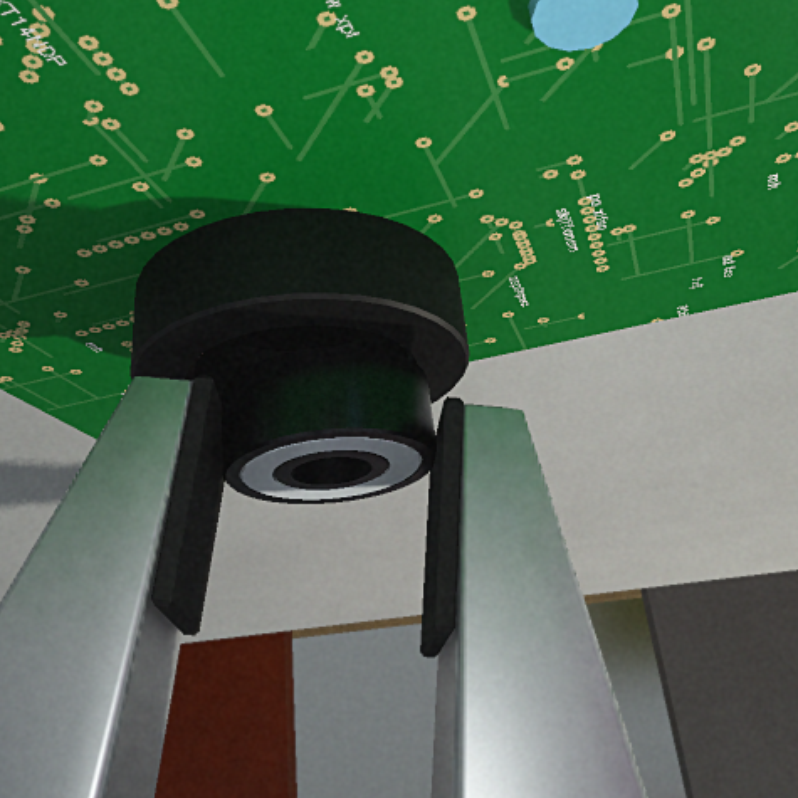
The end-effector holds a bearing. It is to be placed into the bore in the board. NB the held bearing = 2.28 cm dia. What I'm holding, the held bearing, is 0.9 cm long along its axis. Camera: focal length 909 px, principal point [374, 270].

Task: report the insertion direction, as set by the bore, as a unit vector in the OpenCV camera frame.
[-0.08, -0.86, 0.51]
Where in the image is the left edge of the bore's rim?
[195, 384]
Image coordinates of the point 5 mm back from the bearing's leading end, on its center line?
[328, 435]
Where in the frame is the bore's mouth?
[303, 378]
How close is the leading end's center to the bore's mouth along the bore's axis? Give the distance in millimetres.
1.2 mm
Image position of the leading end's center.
[325, 393]
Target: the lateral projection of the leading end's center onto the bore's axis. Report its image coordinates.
[303, 388]
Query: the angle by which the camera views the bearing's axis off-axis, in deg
66°
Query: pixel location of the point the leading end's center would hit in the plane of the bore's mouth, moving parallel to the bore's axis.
[325, 382]
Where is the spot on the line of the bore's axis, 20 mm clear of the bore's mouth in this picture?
[311, 564]
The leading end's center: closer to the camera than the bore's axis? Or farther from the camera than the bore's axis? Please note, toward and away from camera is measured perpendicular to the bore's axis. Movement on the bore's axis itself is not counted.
Farther
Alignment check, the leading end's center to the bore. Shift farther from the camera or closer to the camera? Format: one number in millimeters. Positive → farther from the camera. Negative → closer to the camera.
-1.6
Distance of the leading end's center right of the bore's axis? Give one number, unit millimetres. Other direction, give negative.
2.4
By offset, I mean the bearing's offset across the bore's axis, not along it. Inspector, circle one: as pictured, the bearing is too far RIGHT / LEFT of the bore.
Right
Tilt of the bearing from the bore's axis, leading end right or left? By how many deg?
Left, 1°
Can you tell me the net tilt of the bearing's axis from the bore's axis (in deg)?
1°
